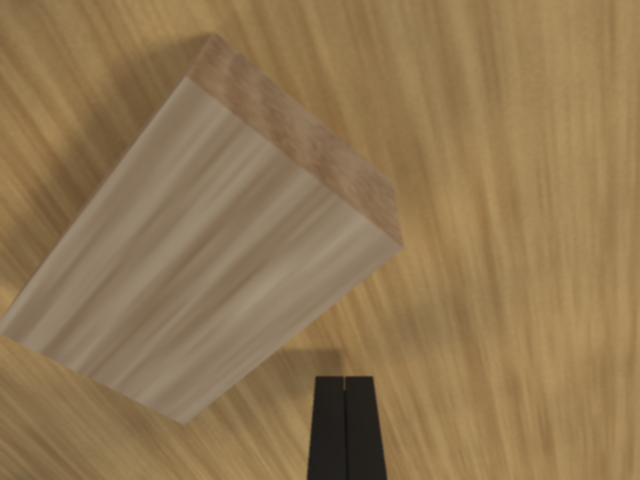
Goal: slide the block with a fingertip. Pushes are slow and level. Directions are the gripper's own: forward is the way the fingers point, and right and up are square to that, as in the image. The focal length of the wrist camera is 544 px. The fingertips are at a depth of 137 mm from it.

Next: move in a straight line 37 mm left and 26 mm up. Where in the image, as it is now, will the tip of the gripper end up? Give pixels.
(182, 322)

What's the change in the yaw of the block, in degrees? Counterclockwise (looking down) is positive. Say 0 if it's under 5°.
-27

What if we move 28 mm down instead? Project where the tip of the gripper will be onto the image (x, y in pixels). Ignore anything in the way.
(343, 460)

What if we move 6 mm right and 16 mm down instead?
(364, 435)

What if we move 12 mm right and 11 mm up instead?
(395, 367)

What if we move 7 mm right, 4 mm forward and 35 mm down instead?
(365, 459)
